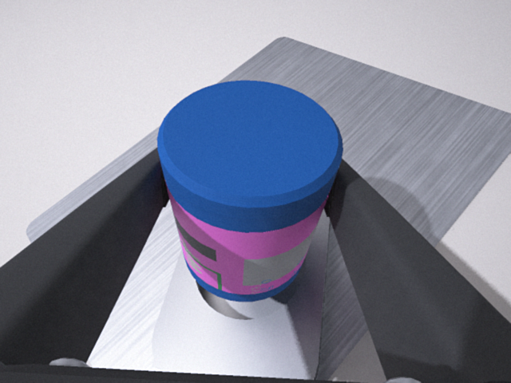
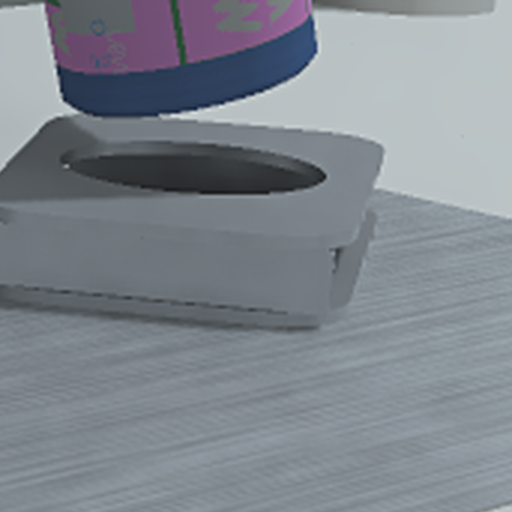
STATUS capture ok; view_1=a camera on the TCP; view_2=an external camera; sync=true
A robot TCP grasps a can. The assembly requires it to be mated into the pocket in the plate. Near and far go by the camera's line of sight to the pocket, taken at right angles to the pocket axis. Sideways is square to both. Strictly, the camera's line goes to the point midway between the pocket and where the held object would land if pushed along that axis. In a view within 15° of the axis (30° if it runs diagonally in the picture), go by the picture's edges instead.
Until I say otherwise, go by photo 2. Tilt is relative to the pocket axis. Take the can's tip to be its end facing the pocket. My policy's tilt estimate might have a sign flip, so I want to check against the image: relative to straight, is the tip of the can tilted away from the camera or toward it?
The tip is tilted away from the camera.
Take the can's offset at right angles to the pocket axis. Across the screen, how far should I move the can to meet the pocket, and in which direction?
2 mm to the right
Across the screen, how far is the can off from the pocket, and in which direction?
2 mm to the left
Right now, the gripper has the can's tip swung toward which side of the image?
Right
